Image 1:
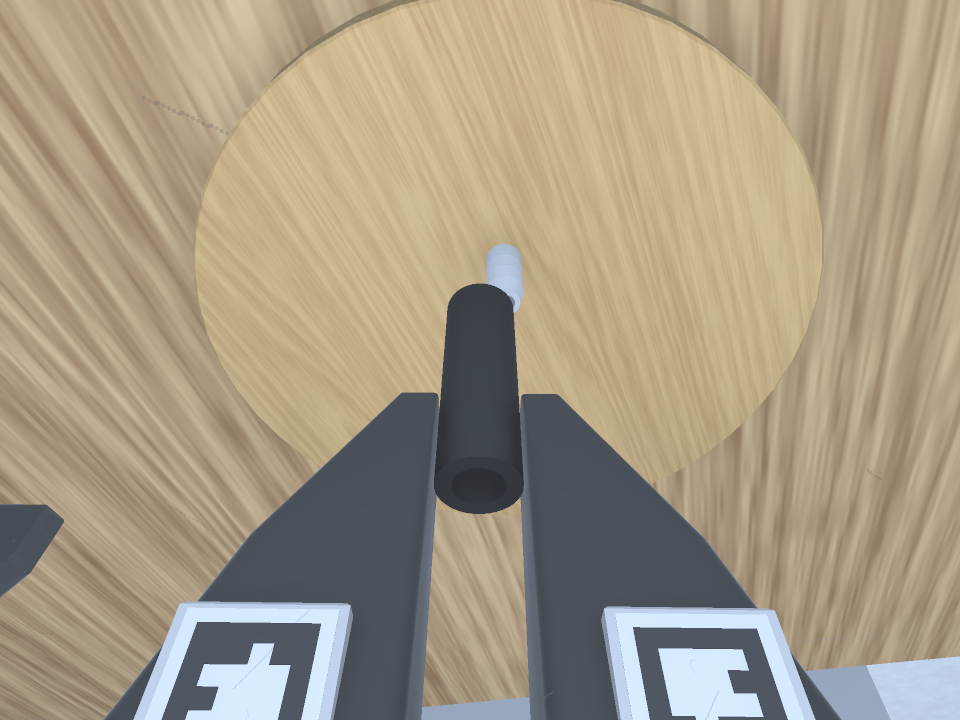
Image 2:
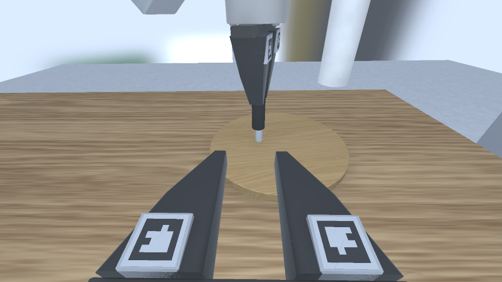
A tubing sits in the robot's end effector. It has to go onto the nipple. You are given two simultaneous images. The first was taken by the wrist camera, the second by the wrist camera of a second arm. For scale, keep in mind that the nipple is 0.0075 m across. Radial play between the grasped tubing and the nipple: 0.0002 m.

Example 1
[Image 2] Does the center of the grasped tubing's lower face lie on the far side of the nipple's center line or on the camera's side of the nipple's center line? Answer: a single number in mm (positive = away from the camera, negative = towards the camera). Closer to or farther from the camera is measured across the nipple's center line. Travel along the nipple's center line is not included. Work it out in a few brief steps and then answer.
Image 2: leading end at (258, 127), nipple at (258, 126)
Image 1: leading end at (480, 310), nipple at (505, 303)
Let g be the gap along the axis, d the offset away from image 2's camera, and s the offset to the right in image 2
s ≈ -0.7 mm
In image 2 it looks -0.7 mm out along the axis: 0.86 g + 0.5 d = -0.7
In image 1 it looks -4.9 mm across the axis (right is positive): 0.99 d + 0.15 s = -4.9
Solving: g = 2.0 mm, d = -4.8 mm
Answer: -4.8
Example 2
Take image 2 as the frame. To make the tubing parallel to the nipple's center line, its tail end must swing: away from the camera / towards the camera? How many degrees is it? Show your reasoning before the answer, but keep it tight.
If it were straight, the tubing would be seen about 59° from end-on
It's seen about 60° from end-on
Its tail end leans 60 - 59 = 1° away from the camera, so its leading end points towards the camera
Answer: Towards, 1°
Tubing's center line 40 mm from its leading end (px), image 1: (479, 470)
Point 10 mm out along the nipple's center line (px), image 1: (506, 334)
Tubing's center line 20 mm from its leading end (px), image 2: (258, 109)
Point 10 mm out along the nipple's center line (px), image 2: (259, 118)
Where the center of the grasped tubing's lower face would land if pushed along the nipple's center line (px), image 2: (258, 129)
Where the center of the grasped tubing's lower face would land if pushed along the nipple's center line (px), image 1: (480, 304)
